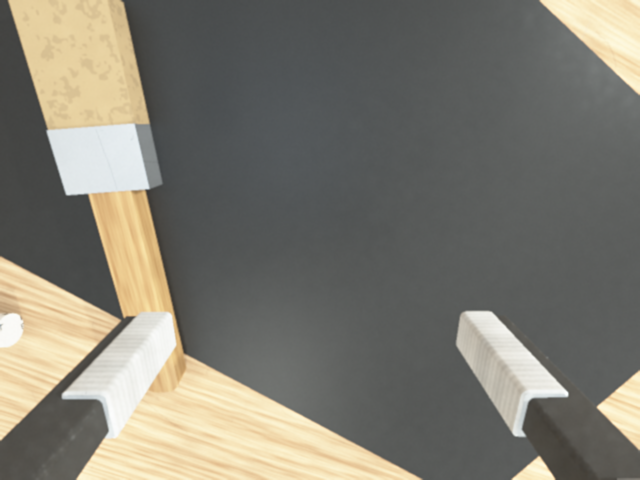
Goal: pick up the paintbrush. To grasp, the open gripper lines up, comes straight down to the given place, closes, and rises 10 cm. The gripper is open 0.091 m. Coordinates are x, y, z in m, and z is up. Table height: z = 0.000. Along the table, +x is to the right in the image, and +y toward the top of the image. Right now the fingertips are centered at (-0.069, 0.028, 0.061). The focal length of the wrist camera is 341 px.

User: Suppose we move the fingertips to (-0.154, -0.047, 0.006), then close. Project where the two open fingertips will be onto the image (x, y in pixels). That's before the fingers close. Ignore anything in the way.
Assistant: (76, 394) and (245, 393)

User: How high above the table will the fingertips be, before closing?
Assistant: 0.006 m

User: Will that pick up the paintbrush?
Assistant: No.

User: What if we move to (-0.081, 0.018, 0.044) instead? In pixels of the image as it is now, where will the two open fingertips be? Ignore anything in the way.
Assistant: (162, 326) and (403, 326)

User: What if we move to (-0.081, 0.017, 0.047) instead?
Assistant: (161, 333) and (407, 333)

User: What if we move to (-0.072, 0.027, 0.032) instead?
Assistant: (195, 291) and (421, 291)

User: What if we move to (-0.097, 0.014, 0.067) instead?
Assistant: (83, 377) and (370, 376)

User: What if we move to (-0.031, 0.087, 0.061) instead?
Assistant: (288, 139) and (626, 140)

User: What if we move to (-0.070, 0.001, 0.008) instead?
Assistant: (221, 317) and (406, 317)

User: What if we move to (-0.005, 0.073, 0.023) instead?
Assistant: (365, 171) and (598, 171)
